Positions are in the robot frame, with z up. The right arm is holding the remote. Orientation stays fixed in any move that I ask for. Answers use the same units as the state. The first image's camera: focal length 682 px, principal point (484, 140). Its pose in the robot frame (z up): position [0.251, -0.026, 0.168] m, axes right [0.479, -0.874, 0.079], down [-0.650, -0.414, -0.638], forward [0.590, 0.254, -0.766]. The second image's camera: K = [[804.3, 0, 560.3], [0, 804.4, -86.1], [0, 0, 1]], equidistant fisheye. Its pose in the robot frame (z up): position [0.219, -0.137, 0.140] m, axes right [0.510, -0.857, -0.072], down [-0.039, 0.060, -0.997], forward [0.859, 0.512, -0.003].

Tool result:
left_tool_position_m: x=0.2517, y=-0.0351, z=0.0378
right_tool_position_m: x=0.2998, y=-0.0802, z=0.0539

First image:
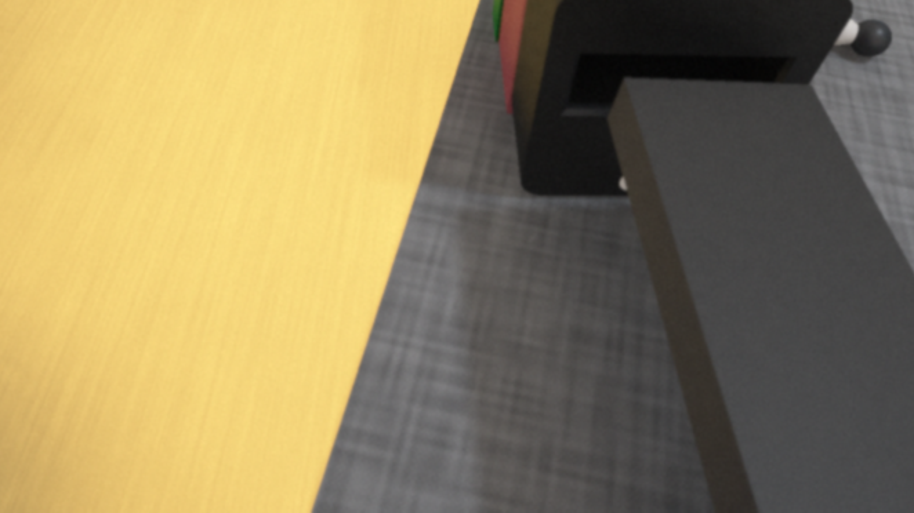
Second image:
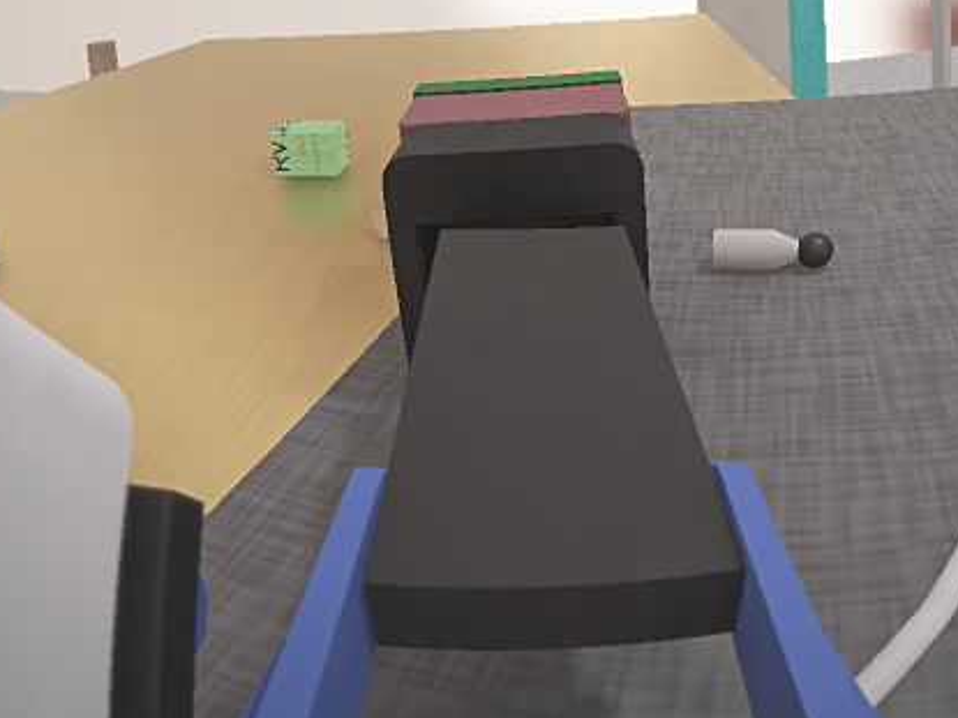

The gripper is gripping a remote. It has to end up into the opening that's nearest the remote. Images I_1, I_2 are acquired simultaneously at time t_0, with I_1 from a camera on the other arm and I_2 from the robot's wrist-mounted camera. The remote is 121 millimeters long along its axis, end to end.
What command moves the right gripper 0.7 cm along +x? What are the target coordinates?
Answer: x=0.3068, y=-0.0802, z=0.0539
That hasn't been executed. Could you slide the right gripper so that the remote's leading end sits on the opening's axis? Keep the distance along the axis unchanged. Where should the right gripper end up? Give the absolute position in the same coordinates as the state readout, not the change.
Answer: x=0.2975, y=-0.0765, z=0.0489
